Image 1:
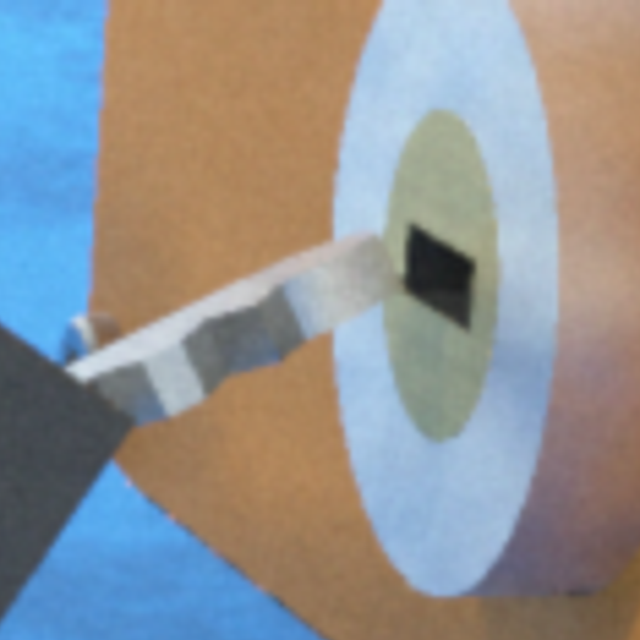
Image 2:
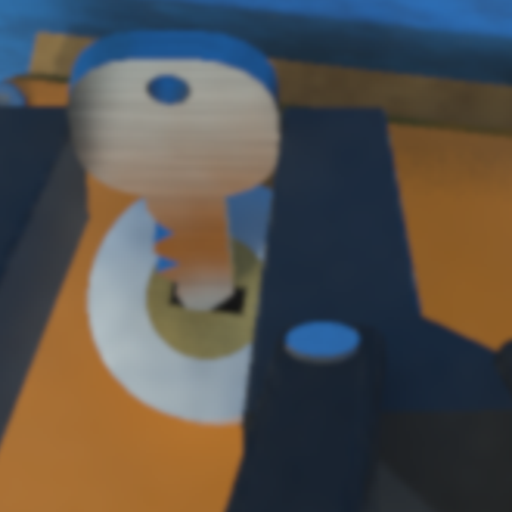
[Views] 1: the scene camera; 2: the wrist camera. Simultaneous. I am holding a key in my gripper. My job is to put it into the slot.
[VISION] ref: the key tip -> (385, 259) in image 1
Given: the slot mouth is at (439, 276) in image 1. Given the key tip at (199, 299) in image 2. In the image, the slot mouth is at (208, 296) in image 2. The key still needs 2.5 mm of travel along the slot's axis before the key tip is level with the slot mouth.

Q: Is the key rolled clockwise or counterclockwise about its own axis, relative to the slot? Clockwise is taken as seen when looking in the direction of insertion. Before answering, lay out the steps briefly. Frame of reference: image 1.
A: Across its leading end, its midline runs from (372, 230) to (398, 287)
Matched to the slot, that would run from (374, 231) to (397, 286)
So it's rolled about 10° counterclockwise
Answer: Counterclockwise
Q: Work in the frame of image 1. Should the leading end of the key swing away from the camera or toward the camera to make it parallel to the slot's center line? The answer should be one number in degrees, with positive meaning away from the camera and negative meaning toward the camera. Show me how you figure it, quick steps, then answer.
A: If it were straight, the key would be seen about 70° from end-on
It's seen about 79° from end-on
Its back end leans 79 - 70 = 9° away from the camera, so its leading end points toward the camera
Answer: 9
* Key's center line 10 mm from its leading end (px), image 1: (170, 365)
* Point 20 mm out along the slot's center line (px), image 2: (163, 265)
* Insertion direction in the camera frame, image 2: [0.12, 0.33, 0.93]
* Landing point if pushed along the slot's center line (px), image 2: (204, 302)
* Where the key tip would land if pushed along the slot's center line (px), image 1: (443, 259)
